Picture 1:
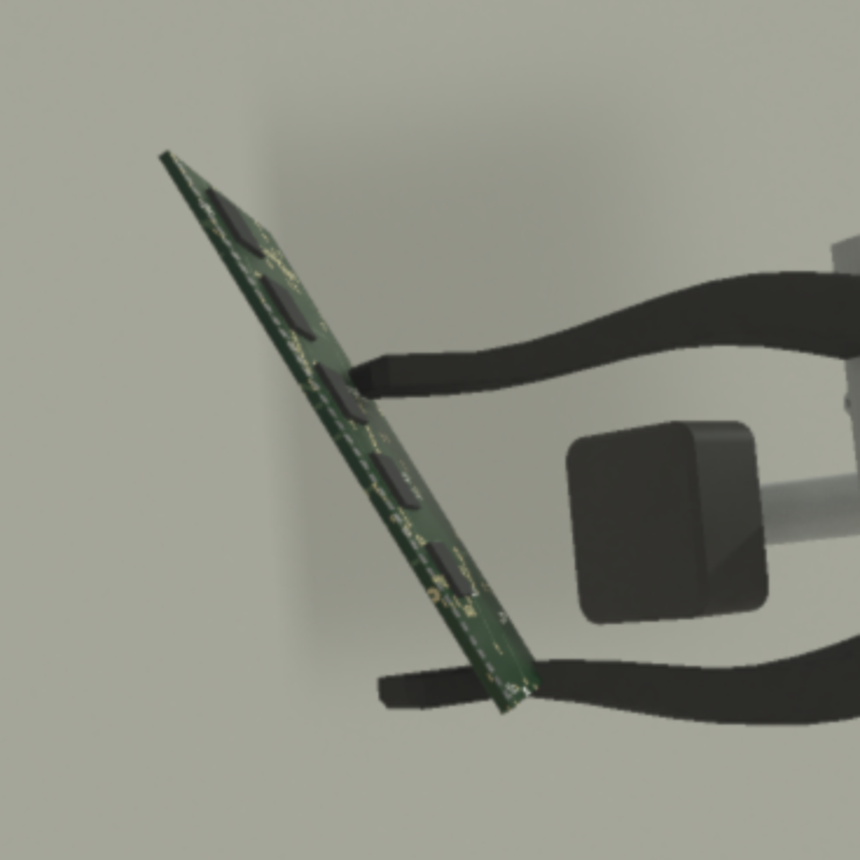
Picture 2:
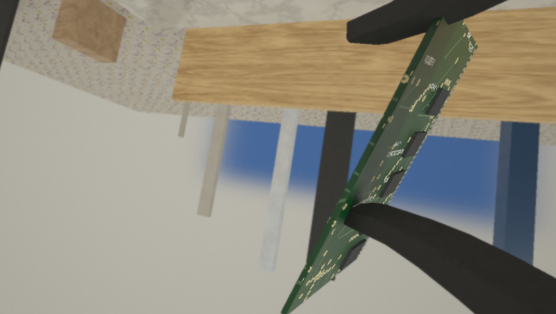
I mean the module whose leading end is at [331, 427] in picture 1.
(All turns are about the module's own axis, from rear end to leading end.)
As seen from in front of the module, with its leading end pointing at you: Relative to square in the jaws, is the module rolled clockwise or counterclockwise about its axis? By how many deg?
counterclockwise, 26 degrees

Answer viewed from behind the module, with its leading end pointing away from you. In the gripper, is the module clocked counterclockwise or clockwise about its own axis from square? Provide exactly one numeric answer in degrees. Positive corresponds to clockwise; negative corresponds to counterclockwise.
26

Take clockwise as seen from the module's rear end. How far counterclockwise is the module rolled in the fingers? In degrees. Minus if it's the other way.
-26

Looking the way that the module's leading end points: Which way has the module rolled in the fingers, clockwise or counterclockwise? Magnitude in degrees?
clockwise, 26 degrees

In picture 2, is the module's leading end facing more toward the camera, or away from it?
away
